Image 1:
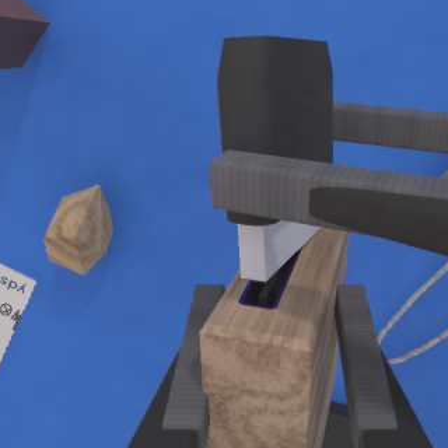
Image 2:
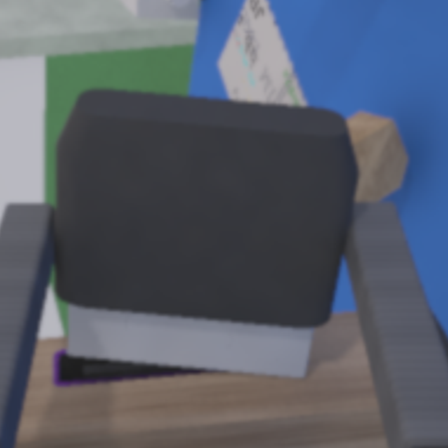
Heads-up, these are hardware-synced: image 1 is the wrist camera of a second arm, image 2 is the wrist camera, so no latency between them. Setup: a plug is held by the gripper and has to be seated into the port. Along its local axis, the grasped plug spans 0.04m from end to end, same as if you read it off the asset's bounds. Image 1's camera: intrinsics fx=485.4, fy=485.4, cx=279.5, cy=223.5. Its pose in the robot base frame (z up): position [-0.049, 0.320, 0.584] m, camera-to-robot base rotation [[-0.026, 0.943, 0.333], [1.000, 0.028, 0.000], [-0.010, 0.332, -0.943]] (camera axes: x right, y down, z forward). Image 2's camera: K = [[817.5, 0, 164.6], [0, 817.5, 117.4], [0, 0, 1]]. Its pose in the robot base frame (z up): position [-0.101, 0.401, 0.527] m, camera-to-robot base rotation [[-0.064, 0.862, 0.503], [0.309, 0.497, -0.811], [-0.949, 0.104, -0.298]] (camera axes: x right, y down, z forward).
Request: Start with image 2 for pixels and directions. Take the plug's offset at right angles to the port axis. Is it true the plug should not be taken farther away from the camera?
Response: No

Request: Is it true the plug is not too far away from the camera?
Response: Yes

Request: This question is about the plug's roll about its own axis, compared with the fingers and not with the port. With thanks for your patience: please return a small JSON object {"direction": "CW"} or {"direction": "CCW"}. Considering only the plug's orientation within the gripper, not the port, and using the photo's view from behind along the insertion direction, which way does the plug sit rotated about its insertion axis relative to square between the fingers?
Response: {"direction": "CW"}

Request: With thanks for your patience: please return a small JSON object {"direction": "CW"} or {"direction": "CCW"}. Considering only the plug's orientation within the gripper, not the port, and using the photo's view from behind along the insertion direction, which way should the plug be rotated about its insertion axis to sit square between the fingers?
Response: {"direction": "CCW"}

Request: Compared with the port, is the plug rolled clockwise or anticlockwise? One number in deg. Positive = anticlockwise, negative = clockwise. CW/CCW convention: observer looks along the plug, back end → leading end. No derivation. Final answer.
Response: -9

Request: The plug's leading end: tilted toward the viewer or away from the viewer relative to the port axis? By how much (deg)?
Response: Toward, 6°
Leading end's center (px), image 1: (289, 247)
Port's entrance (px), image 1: (280, 257)
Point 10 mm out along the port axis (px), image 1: (281, 212)
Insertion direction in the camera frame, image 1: [-0.02, 0.91, 0.42]
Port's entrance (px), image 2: (175, 357)
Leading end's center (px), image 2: (186, 355)
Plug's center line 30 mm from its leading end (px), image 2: (204, 177)
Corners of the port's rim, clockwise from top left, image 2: (58, 353), (286, 333), (294, 361), (57, 383)
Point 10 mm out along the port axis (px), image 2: (173, 308)
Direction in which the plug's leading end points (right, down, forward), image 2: [-0.07, 0.89, 0.44]
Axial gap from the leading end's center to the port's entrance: 1.8 mm
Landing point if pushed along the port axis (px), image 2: (186, 364)
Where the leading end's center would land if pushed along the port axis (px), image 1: (288, 255)

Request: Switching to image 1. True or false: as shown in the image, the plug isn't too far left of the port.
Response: True
